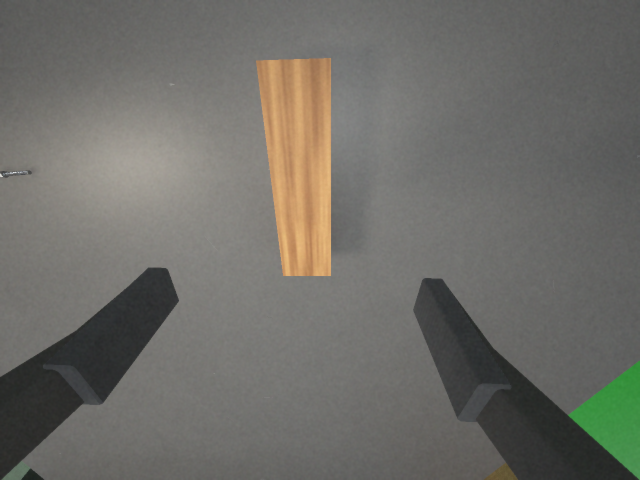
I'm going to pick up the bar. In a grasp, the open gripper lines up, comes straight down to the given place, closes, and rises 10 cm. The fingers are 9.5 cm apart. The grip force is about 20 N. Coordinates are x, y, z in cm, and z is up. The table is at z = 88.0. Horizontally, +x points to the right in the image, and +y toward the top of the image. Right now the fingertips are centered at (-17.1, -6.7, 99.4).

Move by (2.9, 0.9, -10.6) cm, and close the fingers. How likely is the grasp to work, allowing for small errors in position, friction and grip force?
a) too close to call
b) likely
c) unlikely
c

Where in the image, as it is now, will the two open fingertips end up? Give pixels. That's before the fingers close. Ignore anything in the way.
(286, 183) and (413, 188)

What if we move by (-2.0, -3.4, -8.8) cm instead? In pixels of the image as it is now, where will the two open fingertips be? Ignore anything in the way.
(224, 244) and (346, 248)

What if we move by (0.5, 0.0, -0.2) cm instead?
(189, 281) and (428, 291)

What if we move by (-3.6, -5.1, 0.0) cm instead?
(135, 362) and (323, 370)

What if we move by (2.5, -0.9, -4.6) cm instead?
(266, 245) and (432, 252)

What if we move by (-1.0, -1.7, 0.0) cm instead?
(163, 315) and (385, 324)

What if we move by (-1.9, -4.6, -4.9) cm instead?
(208, 289) and (350, 295)

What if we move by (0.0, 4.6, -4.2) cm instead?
(195, 144) and (407, 151)
